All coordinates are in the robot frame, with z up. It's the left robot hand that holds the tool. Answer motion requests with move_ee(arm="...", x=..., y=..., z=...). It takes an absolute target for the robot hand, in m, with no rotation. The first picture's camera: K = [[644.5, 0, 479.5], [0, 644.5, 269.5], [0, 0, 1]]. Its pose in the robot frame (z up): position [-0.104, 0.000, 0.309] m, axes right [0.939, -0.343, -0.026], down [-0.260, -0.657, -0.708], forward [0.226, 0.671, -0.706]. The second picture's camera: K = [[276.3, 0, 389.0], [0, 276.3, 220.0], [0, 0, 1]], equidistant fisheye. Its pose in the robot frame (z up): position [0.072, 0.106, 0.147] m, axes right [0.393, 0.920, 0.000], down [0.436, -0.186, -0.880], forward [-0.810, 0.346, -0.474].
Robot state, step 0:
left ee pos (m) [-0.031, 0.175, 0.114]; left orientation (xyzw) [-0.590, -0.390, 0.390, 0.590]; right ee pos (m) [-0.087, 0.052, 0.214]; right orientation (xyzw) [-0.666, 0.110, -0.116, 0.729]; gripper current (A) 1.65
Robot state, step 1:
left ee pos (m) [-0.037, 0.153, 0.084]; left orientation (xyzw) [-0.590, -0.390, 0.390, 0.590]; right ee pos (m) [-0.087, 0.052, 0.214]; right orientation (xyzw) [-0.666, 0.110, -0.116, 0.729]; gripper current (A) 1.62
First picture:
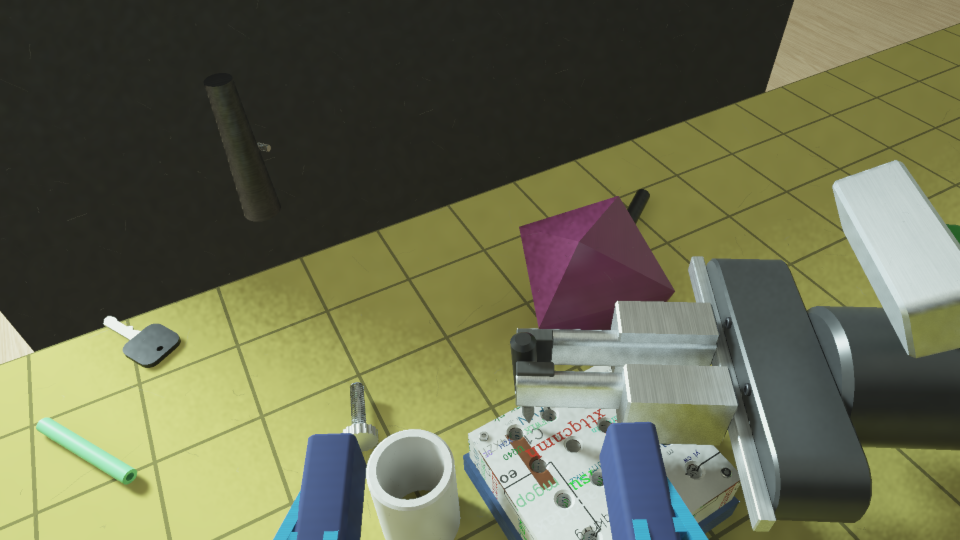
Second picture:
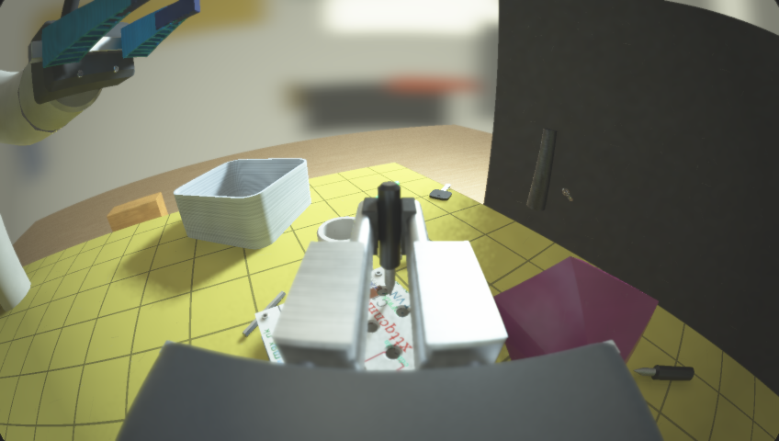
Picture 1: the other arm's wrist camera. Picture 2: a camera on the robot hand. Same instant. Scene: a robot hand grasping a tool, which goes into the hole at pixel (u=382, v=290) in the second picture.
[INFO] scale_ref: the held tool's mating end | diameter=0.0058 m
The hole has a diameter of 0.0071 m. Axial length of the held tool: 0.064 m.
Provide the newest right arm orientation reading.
[-0.666, 0.110, -0.116, 0.729]

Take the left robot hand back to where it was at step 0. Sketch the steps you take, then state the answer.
Now at [-0.037, 0.153, 0.084]
Move by [0.006, 0.022, 0.030]
x: -0.037 + 0.006 = -0.031
y: 0.153 + 0.022 = 0.175
z: 0.084 + 0.030 = 0.114
=> move_ee(arm="left", x=-0.031, y=0.175, z=0.114)

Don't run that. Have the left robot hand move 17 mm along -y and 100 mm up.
move_ee(arm="left", x=-0.037, y=0.136, z=0.184)

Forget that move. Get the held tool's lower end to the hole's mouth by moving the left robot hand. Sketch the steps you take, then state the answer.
Now at [-0.037, 0.153, 0.084]
Move by [-0.007, -0.001, -0.002]
x: -0.037 - 0.007 = -0.044
y: 0.153 - 0.001 = 0.152
z: 0.084 - 0.002 = 0.082
=> move_ee(arm="left", x=-0.044, y=0.152, z=0.082)
